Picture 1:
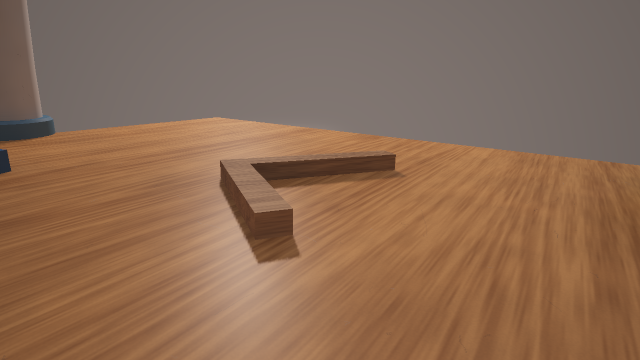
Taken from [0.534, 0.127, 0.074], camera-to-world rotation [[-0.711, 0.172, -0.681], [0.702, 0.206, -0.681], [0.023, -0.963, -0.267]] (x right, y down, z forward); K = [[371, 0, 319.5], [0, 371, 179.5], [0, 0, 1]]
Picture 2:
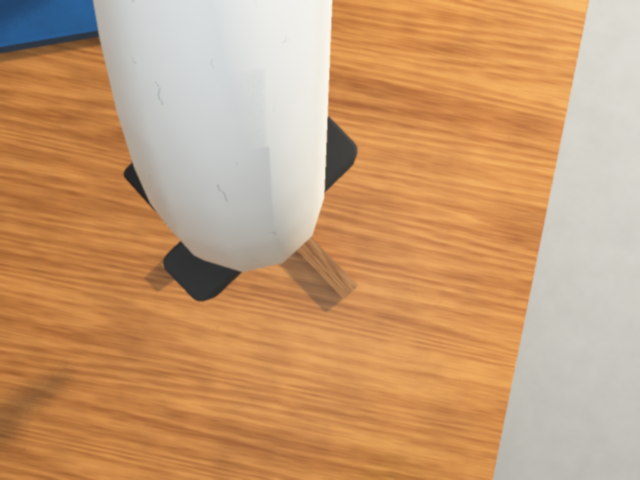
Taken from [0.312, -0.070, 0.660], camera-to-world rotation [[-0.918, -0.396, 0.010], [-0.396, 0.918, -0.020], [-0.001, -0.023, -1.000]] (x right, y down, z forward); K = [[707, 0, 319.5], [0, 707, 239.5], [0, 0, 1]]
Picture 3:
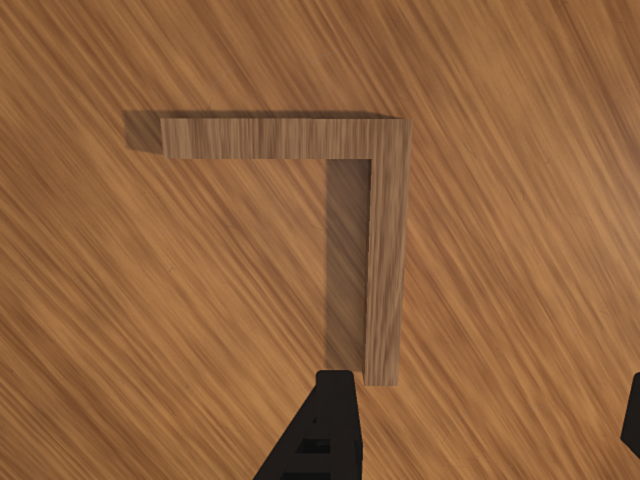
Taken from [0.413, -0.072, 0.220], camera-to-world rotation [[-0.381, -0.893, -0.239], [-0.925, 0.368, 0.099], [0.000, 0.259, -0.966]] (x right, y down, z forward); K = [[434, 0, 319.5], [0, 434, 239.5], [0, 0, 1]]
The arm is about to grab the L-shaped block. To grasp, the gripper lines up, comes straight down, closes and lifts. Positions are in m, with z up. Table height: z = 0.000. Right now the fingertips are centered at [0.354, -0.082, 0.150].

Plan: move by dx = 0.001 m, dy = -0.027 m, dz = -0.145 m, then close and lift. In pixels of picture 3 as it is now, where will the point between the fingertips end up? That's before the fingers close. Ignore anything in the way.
[432, 205]

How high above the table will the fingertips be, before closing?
0.005 m

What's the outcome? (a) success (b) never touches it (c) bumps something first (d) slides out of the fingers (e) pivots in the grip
c
